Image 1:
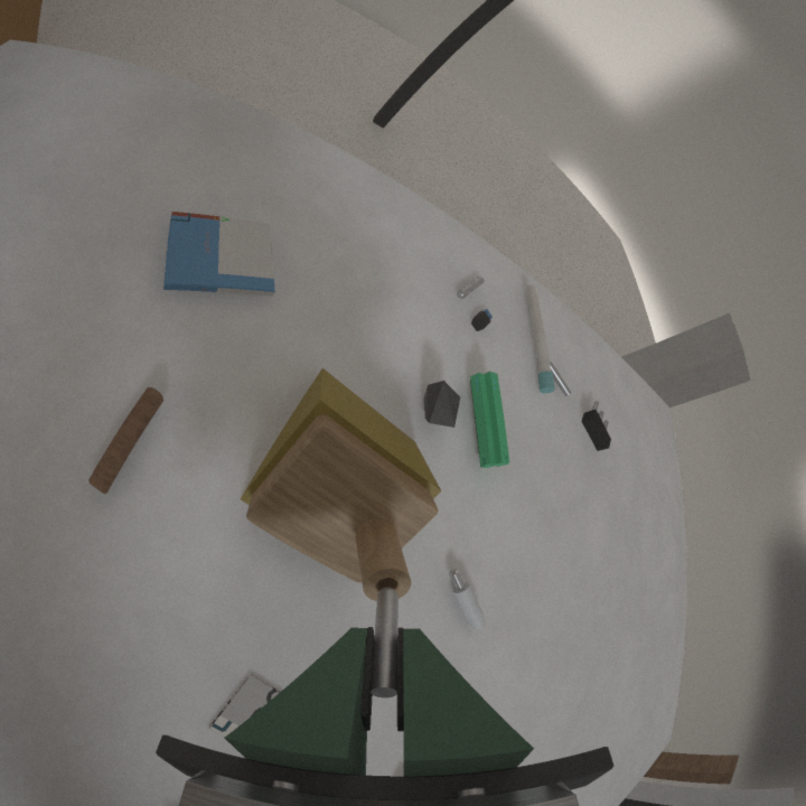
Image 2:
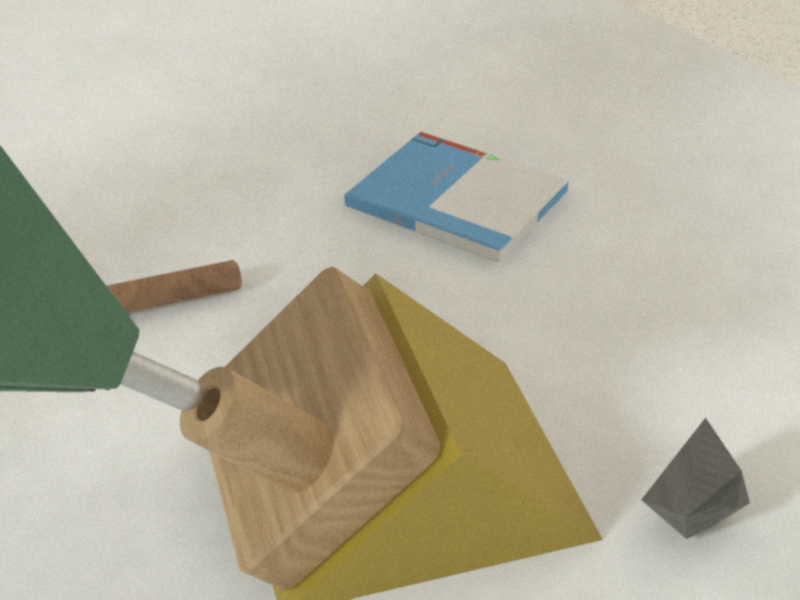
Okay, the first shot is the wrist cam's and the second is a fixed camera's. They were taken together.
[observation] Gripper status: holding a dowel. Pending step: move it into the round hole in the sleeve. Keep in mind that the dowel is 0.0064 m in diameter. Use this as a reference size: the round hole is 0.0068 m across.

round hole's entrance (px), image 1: [387, 586]
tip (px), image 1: [388, 589]
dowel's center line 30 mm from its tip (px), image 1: [384, 672]
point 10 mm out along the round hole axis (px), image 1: [392, 609]
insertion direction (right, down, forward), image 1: [-0.19, -0.31, 0.93]
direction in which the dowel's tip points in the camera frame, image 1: [0.00, -0.35, 0.94]
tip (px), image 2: [200, 400]
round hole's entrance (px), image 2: [206, 403]
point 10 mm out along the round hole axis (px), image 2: [166, 381]
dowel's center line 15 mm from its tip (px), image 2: [129, 369]
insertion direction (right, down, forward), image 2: [0.65, 0.45, 0.61]
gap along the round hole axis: 1.6 mm
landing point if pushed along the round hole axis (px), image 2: [206, 403]
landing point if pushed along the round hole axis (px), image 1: [387, 586]
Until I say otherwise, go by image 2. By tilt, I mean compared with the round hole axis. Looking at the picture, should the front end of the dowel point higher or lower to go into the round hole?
lower
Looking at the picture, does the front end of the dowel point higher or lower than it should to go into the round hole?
higher
